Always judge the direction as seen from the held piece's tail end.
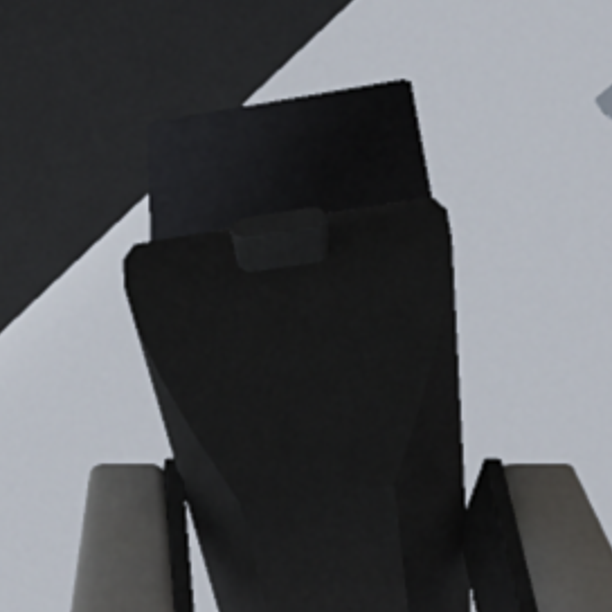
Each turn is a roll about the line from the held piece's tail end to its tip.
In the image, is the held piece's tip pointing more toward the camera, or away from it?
Away
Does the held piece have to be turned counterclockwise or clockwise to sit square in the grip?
Clockwise
